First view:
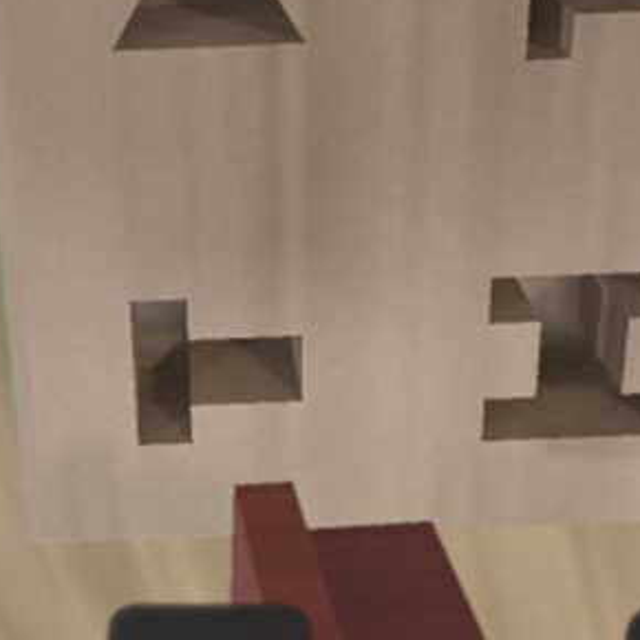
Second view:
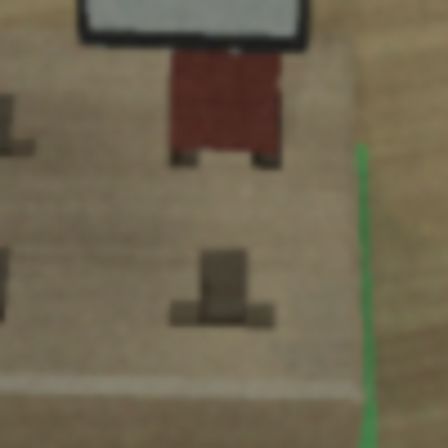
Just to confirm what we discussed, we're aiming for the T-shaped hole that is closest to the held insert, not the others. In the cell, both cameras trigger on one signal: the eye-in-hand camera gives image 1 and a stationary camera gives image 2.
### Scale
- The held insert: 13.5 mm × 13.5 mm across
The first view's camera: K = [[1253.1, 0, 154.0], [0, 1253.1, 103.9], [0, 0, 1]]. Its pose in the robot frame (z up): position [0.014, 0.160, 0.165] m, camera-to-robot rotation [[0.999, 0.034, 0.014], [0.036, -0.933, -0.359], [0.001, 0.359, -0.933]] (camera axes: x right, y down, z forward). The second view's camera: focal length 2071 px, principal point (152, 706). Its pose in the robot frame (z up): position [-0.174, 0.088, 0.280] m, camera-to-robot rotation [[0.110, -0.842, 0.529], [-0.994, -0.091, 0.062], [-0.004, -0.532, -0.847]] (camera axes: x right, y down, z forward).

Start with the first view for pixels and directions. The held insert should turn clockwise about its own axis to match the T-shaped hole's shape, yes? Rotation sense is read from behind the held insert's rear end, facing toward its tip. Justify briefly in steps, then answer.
Across its tip, its midline runs from (231, 568) to (428, 554)
Matched to the T-shaped hole, that would run from (231, 571) to (428, 551)
So it's rolled about 3° clockwise
So: No
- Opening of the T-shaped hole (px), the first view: (218, 372)
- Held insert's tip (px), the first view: (330, 561)
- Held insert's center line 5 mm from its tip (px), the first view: (348, 616)
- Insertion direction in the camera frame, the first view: [0.00, -0.36, 0.93]
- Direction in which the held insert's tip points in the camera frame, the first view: [-0.09, -0.35, 0.93]
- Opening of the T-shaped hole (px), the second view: (223, 287)
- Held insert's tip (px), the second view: (225, 118)
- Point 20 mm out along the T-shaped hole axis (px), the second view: (227, 176)
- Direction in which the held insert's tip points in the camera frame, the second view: [0.00, 0.61, 0.79]
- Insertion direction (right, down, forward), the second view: [0.00, 0.53, 0.85]
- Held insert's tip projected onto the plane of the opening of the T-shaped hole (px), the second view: (220, 252)
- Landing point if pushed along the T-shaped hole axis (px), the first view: (293, 365)

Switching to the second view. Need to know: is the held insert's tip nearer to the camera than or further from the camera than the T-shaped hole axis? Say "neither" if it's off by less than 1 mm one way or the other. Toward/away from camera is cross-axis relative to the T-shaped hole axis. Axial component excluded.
Further

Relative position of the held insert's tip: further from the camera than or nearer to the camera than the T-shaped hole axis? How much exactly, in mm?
Further, 6.4 mm
